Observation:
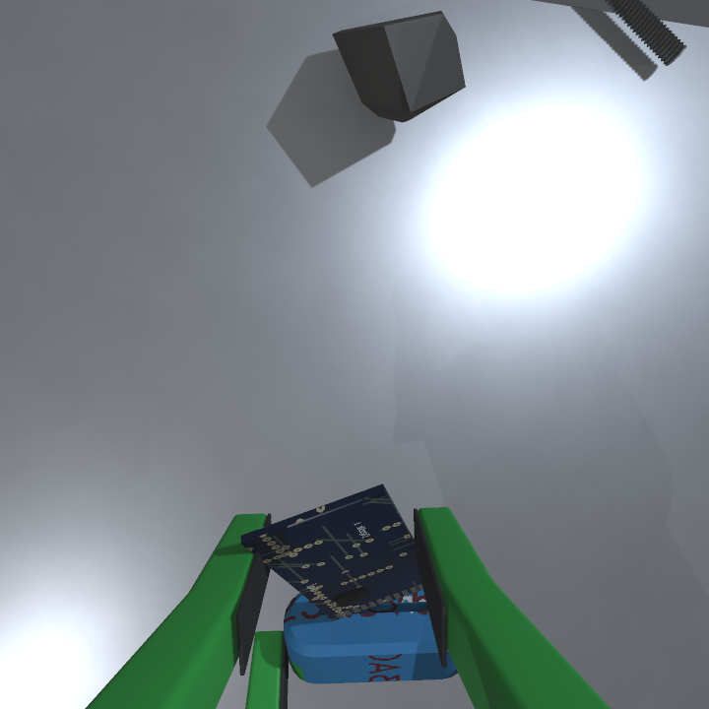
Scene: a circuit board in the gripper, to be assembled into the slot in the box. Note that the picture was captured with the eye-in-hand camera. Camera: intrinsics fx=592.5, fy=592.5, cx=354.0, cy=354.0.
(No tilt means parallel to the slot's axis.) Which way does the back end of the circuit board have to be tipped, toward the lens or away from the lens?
Away from the lens
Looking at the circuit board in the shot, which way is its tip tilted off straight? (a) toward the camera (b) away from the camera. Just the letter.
b
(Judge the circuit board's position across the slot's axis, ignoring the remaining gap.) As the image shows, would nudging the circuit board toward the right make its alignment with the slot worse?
Yes
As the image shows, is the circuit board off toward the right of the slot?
Yes
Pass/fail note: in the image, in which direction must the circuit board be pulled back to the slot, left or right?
Left
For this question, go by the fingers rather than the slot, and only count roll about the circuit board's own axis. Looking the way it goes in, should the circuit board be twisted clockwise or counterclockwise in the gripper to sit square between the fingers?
It should be twisted clockwise in the gripper.
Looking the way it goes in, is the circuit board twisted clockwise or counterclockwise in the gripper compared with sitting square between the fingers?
It's twisted counterclockwise in the gripper.
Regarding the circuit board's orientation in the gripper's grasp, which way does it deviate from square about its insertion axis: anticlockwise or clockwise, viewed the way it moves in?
Anticlockwise
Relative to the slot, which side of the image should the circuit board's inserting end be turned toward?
Left
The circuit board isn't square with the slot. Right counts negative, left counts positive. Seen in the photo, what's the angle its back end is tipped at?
14.1°
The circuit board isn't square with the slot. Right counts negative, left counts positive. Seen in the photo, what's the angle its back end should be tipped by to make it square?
-14.1°
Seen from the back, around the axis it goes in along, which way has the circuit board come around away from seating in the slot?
Counterclockwise
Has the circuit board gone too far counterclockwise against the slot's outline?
Yes
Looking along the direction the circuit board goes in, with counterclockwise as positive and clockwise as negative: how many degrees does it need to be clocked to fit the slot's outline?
-10.5°
